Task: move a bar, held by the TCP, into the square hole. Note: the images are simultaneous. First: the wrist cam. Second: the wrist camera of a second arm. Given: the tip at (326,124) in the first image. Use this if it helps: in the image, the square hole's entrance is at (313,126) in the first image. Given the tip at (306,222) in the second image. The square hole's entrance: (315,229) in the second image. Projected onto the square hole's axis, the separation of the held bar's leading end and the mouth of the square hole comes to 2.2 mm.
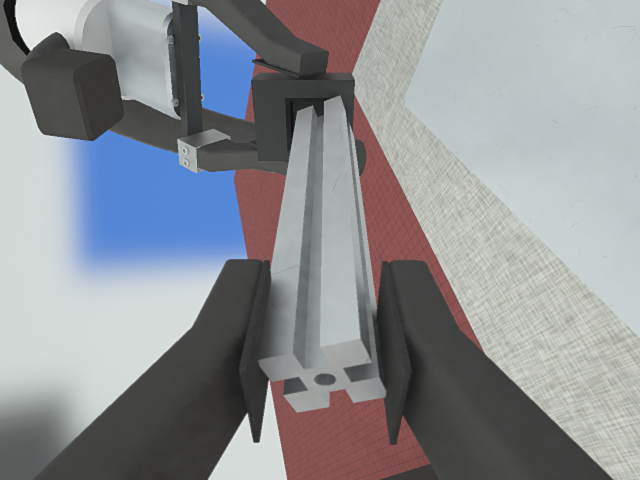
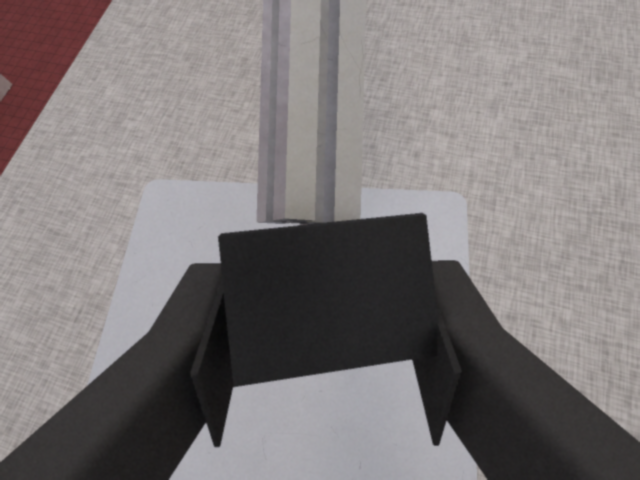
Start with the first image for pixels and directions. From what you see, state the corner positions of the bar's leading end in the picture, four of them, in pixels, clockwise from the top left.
(297,111), (340,95), (354,136), (313,150)
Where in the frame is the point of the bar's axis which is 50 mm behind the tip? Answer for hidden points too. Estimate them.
(326,179)
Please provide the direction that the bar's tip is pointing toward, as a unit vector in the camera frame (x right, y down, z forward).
[0.01, -0.62, 0.78]
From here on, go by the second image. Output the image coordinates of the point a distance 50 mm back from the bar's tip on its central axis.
(311,30)
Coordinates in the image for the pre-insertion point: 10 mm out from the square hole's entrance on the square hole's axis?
(310,188)
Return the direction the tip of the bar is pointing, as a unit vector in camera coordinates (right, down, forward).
[-0.03, 1.00, -0.02]
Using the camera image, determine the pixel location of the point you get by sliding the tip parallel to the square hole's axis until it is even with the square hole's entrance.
(307,231)
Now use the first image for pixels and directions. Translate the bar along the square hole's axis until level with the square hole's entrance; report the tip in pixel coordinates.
(326,123)
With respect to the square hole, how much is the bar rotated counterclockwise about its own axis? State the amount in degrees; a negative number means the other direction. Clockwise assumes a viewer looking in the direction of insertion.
20
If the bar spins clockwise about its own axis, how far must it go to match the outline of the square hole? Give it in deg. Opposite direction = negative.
20
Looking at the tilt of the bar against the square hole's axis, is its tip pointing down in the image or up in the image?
Up
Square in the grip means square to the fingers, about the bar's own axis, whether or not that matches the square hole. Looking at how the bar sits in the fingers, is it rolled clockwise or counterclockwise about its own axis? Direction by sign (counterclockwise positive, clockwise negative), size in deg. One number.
20
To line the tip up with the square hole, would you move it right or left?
Left
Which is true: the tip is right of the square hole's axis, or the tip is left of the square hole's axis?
Right
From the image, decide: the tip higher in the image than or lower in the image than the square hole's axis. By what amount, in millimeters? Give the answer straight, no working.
Higher, 1 mm
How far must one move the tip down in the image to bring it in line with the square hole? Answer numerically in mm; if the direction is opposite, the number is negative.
1
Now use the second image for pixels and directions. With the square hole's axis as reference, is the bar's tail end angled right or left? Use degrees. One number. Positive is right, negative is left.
8
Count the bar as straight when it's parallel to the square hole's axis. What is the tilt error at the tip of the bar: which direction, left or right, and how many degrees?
Left, 8°
